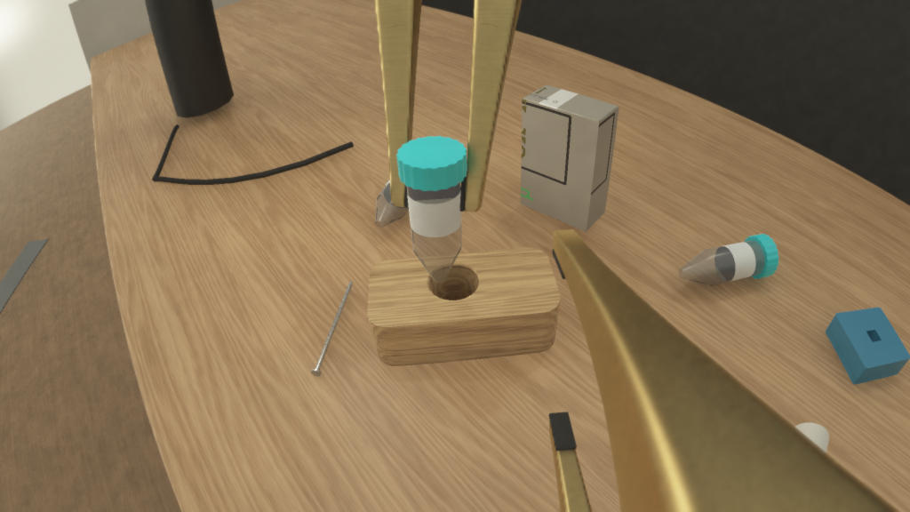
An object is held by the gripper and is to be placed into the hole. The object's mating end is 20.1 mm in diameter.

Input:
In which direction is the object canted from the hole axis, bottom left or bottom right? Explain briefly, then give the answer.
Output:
Bottom at (439, 278)
50 mm back along its center line: (433, 178)
If it were straight, that would be at (429, 181)
The difference has a component of 4.0 px right
At about 2.71 px/mm, that's 4.0 / 2.71 = 1.5 mm
Its upper end leans asin(1.5 / 50) = 2° that way, so its bottom points left
Answer: Left
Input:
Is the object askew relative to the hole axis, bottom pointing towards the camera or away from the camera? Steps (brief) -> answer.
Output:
Bottom at (439, 278)
50 mm back along its center line: (433, 178)
If it were straight, that would be at (429, 181)
The difference has a component of 2.3 px away from the camera
At about 1.46 px/mm, that's 2.3 / 1.46 = 1.6 mm
Its upper end leans asin(1.6 / 50) = 2° that way, so its bottom points towards the camera
Answer: Towards
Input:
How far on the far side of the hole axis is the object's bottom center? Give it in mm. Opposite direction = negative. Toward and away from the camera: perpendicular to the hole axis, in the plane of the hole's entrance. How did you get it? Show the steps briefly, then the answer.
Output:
Bottom at (439, 278), hole at (453, 281)
Gap along the axis ≈ 13.8 mm
Pushed straight in, it lands at (441, 300)
Its miss has a component of 18.7 px towards the camera
Scale that way ≈ 1.55 px/mm
Offset = 18.7 / 1.55 = 12.1 mm
Answer: -12.1
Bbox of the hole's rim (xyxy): [428, 264, 478, 299]
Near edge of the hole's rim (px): (455, 299)
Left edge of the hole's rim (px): (428, 283)
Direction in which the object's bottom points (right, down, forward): [0.03, 0.77, 0.64]
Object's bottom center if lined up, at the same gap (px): (452, 259)
